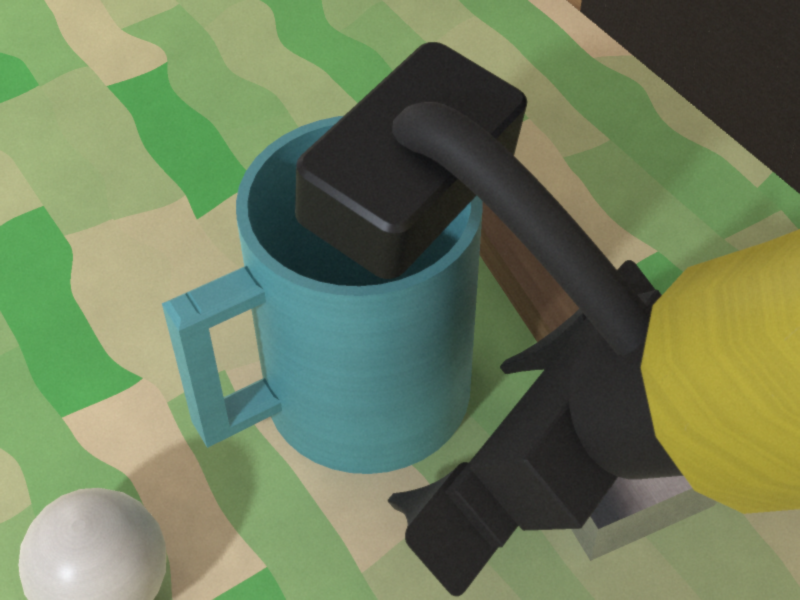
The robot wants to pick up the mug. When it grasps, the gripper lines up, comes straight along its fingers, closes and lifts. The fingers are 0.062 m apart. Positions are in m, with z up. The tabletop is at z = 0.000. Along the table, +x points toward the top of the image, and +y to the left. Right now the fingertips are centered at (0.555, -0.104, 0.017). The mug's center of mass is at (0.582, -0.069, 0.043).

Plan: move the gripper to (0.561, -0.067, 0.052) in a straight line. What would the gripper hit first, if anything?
The mug
